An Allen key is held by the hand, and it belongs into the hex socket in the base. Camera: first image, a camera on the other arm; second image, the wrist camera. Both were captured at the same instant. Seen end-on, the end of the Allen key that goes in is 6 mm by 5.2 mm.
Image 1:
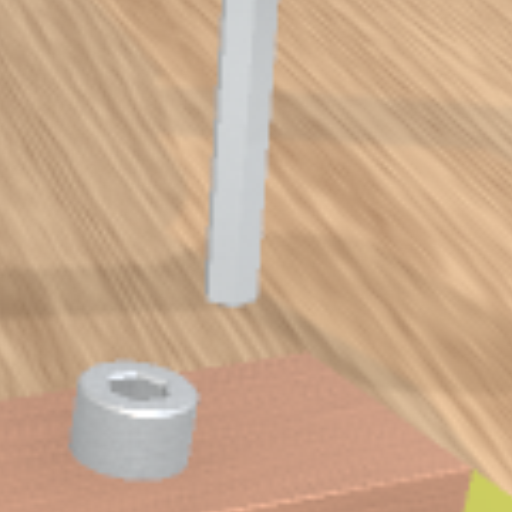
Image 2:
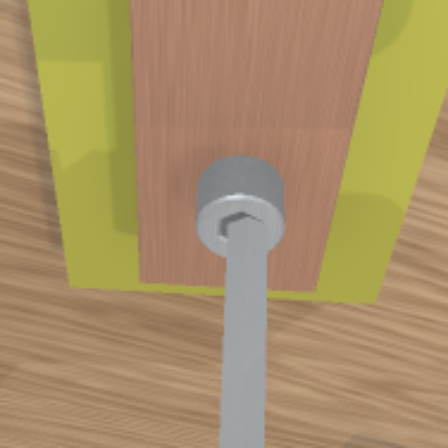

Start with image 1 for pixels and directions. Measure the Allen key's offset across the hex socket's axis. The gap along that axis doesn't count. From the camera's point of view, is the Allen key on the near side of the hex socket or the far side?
The far side.
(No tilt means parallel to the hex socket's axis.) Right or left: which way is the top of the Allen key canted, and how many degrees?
Left, 5 degrees
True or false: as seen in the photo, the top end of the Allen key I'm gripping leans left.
True
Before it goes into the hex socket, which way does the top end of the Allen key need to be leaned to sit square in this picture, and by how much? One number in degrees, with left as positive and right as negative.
-5°
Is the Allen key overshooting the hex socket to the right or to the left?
right
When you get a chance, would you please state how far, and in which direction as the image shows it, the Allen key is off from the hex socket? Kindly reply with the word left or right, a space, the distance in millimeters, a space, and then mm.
right 8.2 mm
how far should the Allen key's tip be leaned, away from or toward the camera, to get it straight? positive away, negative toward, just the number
-3°
